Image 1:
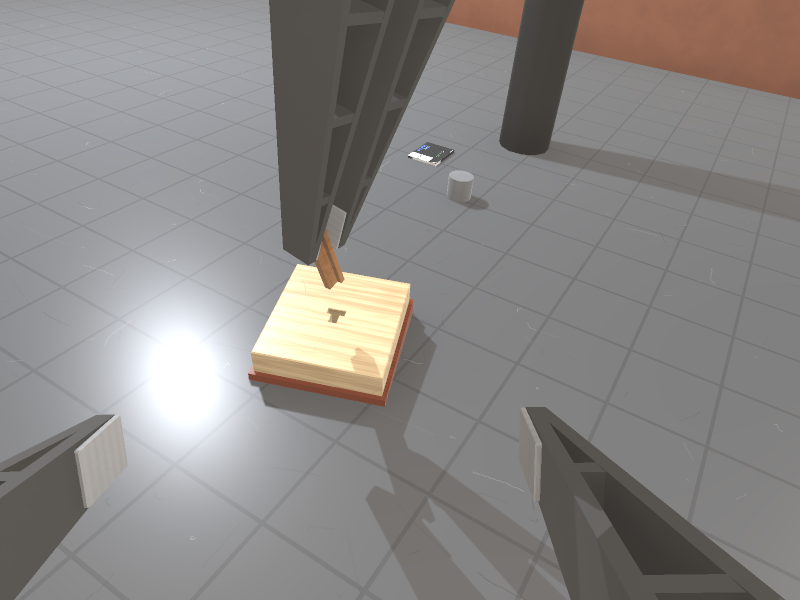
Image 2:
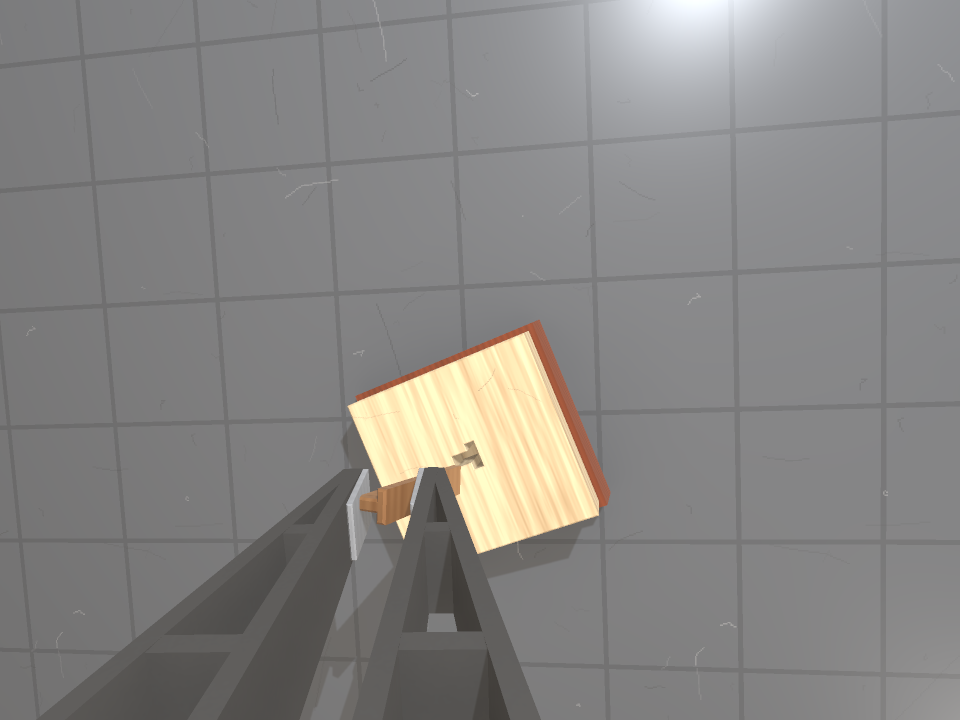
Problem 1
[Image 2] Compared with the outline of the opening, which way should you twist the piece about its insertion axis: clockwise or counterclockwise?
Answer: Twist it counterclockwise.
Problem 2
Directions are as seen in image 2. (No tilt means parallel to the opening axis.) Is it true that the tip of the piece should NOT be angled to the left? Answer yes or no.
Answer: no
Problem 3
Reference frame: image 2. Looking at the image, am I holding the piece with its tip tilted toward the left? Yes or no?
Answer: No
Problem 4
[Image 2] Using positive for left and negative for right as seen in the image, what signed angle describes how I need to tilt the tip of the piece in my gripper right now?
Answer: 12°
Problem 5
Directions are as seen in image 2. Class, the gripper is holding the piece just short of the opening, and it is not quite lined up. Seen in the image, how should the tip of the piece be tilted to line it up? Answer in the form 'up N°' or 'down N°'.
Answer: up 8°
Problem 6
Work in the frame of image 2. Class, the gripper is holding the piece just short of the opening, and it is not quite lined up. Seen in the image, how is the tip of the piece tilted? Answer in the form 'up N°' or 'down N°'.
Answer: down 8°
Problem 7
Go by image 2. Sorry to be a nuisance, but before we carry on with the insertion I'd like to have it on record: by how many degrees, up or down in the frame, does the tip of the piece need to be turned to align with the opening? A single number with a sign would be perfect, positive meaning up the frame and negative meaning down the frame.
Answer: +8°
